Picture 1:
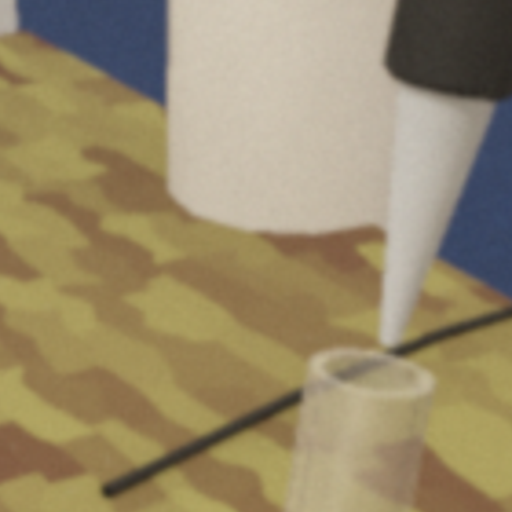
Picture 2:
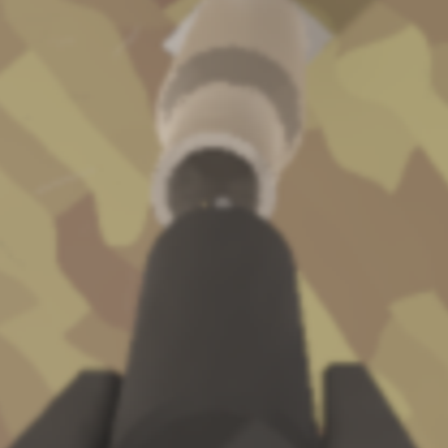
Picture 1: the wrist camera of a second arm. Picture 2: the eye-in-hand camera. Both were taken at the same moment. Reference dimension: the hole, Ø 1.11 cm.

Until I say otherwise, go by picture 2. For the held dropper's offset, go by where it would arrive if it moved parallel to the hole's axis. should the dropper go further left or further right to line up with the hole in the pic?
further left
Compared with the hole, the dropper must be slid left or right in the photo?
Left
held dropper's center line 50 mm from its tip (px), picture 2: (219, 341)
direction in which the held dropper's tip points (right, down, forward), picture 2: [-0.03, -0.14, 0.99]
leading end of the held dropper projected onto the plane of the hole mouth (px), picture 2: (224, 199)
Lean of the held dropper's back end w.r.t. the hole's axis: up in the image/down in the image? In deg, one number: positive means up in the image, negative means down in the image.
+1
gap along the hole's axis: 4 mm
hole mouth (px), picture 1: (372, 372)
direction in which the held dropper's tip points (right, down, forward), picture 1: [-0.17, 0.93, 0.34]
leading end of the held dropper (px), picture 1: (389, 342)
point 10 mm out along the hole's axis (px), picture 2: (208, 215)
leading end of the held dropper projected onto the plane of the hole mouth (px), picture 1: (383, 376)
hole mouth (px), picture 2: (213, 193)
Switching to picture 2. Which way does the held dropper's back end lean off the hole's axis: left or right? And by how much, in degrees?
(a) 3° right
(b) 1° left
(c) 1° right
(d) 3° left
a
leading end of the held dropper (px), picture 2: (222, 208)
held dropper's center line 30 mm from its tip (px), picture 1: (450, 76)
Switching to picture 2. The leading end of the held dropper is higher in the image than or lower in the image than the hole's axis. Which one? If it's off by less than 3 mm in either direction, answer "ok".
ok
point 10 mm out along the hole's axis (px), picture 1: (387, 288)
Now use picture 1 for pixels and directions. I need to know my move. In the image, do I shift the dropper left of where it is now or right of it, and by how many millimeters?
Left of it, 1 mm
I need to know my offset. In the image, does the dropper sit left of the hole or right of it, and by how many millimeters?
Right of it, 1 mm
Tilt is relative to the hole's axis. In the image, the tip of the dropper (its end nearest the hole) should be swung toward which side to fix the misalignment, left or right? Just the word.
right
